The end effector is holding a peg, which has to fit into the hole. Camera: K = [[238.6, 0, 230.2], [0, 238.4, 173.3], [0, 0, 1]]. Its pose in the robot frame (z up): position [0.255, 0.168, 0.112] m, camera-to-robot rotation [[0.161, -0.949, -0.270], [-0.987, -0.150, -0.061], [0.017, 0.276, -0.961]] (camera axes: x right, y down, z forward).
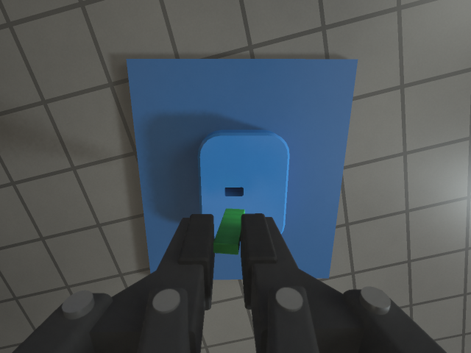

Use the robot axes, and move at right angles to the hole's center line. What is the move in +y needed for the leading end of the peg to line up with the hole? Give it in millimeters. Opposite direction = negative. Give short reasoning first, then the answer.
Move right ≈ 0.3 mm, along [0.24, -0.97, 0.00]
Move away from the camera ≈ -4.3 mm, along [-0.97, -0.24, 0.00]
y: 0.3 × -0.97 + -4.3 × -0.24 = 0.7 mm
Answer: 0.7

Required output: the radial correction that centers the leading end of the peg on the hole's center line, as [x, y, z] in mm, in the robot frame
[4.2, 0.8, 0.0]

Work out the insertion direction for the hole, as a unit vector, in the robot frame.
[0.00, 0.00, -1.00]

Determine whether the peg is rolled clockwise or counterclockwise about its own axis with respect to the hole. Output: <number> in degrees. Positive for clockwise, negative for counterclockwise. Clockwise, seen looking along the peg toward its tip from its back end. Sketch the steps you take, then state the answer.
Across its tip, its midline runs from (225, 212) to (244, 213)
Matched to the hole, that would run from (225, 212) to (244, 213)
So it's rolled about 0°
Answer: 0

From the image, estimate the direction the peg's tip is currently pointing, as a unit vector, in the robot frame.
[0.02, -0.15, -0.99]

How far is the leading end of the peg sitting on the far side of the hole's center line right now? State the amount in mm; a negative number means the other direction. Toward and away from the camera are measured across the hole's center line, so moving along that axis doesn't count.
4.3

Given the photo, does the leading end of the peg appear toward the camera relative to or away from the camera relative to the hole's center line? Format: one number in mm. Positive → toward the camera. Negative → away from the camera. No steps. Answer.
-4.3

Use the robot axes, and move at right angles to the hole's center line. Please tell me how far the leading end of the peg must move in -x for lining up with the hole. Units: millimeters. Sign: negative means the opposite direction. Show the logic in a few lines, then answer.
Move right ≈ 0.3 mm, along [0.24, -0.97, 0.00]
Move away from the camera ≈ -4.3 mm, along [-0.97, -0.24, 0.00]
x: 0.3 × 0.24 + -4.3 × -0.97 = 4.2 mm
Answer: -4.2

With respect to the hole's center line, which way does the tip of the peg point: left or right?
Right
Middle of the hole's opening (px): (234, 191)
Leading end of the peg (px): (235, 212)
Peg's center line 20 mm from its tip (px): (227, 240)
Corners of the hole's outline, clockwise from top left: (224, 187), (243, 187), (243, 196), (224, 196)
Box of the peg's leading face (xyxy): [225, 208, 244, 217]
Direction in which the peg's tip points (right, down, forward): [0.13, -0.27, 0.95]
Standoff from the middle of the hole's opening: 11.3 mm
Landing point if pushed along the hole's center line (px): (234, 201)
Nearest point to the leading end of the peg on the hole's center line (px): (235, 202)
